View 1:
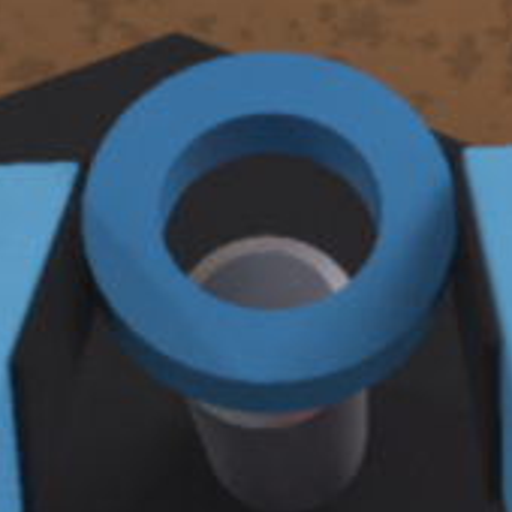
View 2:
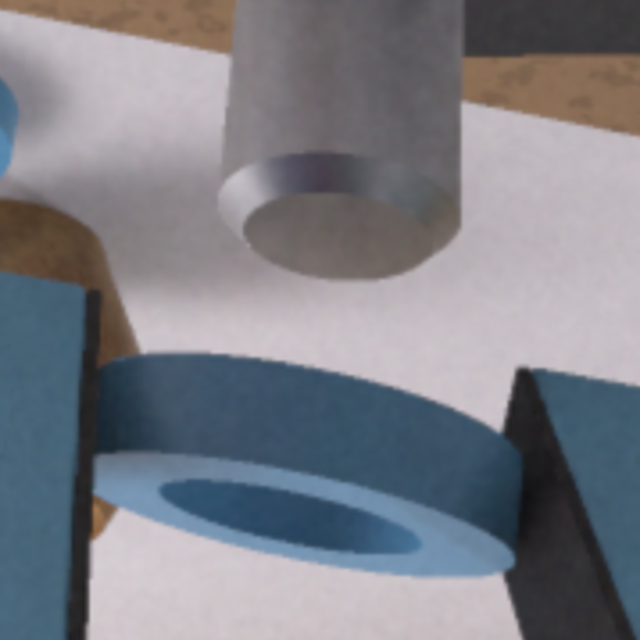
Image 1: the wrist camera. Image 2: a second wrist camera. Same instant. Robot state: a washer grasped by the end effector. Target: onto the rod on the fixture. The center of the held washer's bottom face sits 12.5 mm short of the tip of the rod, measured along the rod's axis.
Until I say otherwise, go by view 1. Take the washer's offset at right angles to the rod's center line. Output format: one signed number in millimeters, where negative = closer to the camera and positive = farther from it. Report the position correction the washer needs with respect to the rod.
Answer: -3

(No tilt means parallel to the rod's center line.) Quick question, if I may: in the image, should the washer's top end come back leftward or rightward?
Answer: It should come back 4° leftward.

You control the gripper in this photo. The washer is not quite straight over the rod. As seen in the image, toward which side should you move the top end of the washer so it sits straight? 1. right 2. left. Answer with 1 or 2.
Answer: 2

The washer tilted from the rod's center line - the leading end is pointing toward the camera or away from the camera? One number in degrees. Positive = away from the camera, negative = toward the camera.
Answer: -9

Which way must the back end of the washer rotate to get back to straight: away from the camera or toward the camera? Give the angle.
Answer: Toward the camera, 9°

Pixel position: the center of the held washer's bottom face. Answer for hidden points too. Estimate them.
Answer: (270, 246)

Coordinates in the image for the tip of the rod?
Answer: (264, 324)

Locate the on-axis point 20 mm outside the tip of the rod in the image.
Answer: (251, 257)

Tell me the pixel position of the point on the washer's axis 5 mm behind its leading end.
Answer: (270, 217)

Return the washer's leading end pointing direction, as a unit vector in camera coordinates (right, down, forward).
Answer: [-0.04, 0.53, 0.85]

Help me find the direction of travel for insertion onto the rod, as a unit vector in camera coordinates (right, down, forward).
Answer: [0.00, 0.38, 0.93]

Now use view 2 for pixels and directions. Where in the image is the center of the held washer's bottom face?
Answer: (302, 420)

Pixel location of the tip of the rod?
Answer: (336, 238)

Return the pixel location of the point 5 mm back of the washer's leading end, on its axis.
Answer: (291, 495)

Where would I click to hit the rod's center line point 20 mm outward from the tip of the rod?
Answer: (323, 516)

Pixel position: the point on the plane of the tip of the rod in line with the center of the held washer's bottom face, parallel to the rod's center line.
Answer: (311, 254)

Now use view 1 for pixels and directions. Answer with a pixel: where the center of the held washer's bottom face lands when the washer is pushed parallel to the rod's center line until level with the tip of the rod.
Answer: (277, 289)
